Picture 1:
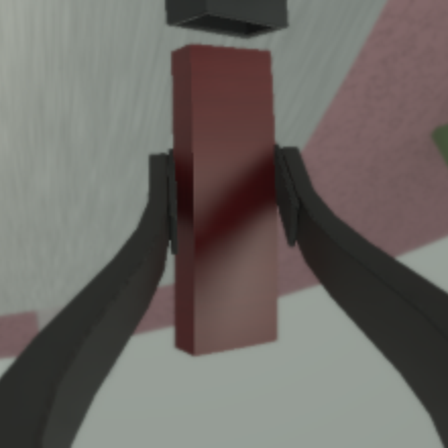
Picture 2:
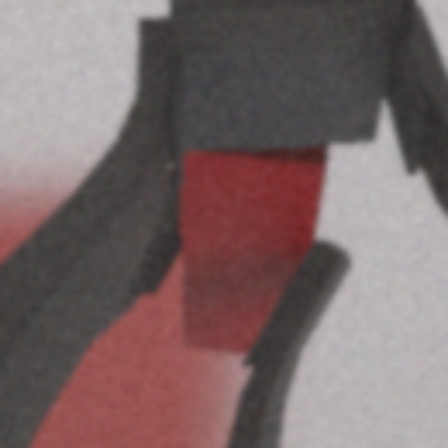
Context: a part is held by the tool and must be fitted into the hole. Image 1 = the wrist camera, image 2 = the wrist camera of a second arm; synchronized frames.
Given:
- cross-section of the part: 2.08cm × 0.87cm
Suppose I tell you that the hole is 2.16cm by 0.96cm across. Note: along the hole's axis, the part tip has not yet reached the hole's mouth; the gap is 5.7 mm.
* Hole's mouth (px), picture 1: (229, 27)
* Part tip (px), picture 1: (221, 51)
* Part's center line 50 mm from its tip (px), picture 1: (226, 279)
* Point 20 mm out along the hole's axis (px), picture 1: (233, 115)
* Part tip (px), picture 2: (258, 133)
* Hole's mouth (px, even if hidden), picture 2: (276, 110)
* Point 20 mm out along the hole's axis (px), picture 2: (269, 191)
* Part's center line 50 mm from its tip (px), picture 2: (244, 299)
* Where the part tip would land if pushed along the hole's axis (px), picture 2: (259, 109)
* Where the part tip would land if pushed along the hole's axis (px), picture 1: (220, 26)
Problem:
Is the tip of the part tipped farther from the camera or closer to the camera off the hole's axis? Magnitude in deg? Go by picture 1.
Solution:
0 deg
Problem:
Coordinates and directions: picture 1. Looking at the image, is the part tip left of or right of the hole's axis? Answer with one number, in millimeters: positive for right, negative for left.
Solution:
-1.9
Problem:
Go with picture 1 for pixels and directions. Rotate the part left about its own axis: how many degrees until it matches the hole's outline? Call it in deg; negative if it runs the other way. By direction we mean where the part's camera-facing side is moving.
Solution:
-11
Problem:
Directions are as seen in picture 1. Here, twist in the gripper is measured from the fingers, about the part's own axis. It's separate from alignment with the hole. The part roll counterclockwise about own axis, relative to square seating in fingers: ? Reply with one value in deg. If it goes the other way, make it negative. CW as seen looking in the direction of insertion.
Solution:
-27
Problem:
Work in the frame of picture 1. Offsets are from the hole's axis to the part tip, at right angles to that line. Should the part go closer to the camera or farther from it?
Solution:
Farther
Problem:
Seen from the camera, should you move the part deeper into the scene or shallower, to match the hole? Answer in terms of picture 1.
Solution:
Deeper
